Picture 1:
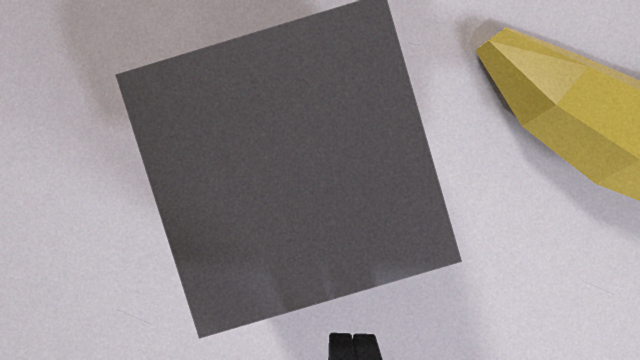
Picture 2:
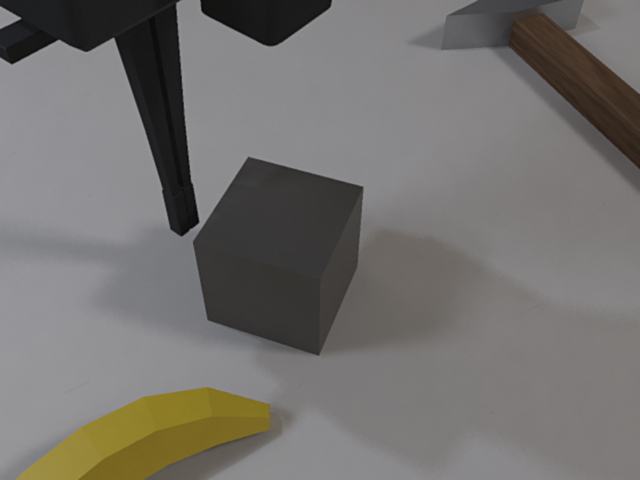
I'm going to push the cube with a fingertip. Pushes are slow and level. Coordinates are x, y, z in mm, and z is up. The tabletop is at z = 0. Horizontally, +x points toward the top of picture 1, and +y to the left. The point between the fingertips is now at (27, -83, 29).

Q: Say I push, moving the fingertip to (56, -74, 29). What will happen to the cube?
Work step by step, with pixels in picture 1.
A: The push goes from (351, 347) to (318, 242).
In picture 1, it goes mostly up.
The center of mass is at (297, 165).
The push's line passes through the center of mass.
Pushing up, through the center of mass, slides it with almost no turn.
Answer: It slides along with almost no turn.
